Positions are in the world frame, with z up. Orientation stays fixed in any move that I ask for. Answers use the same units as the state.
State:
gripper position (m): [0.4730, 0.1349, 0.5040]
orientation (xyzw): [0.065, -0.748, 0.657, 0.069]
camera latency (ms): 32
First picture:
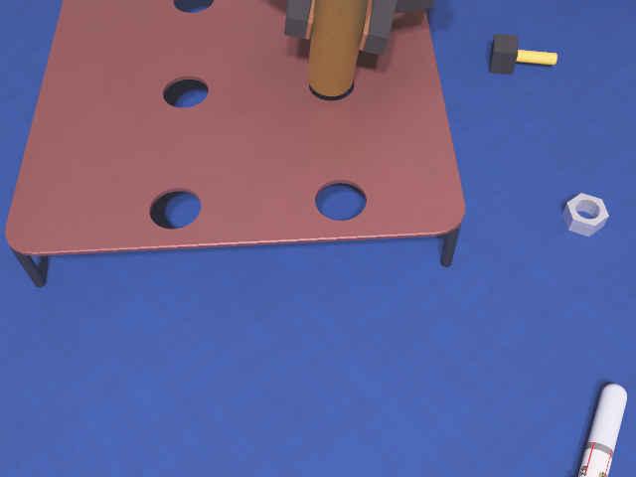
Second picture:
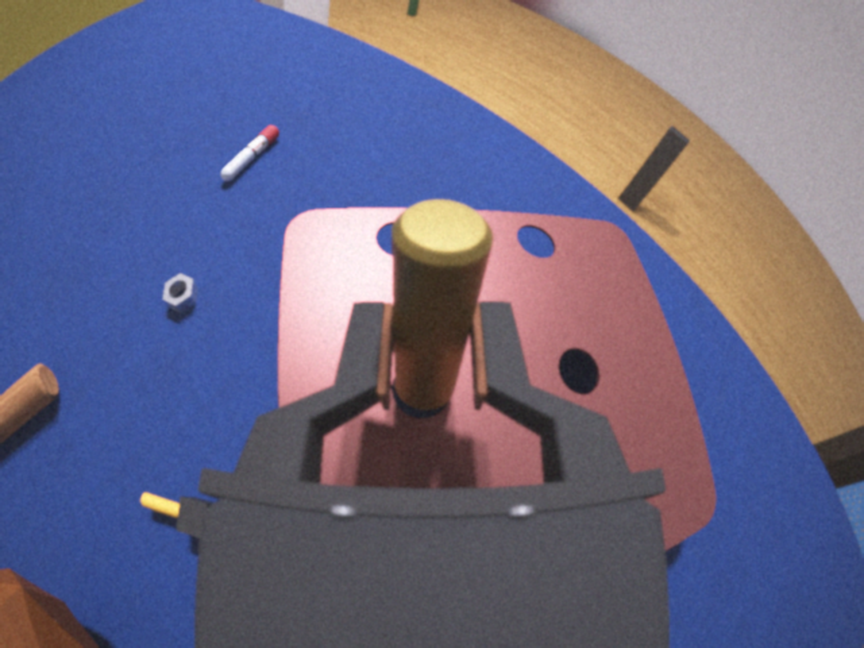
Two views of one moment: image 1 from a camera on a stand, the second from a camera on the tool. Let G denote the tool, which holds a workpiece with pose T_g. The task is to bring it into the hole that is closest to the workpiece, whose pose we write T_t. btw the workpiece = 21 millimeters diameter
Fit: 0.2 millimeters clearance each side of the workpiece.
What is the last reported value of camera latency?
32 ms
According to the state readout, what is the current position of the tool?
[0.4730, 0.1349, 0.5040]
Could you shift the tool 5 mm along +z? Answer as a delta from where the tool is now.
[0.0000, 0.0000, 0.0050]
